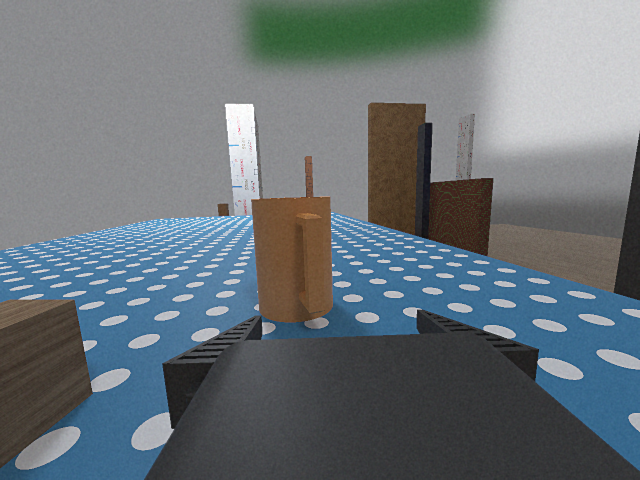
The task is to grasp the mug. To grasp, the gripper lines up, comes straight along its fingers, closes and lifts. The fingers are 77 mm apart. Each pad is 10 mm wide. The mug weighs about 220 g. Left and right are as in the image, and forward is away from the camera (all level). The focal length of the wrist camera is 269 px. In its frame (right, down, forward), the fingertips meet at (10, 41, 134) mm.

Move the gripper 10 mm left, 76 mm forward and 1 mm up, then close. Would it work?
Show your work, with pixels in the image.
Open fingertips: (270, 276) and (369, 273)
Their height above the table: 43 mm
Way in: clear.
The fingers overlap it by 16 mm from their tips.
Width at the pads: 13 mm
Once gripped, the pads press on it head-on.
Weight: about 220 g
Center of mass: (296, 261)
The pads can hold that.
Answer: Yes.
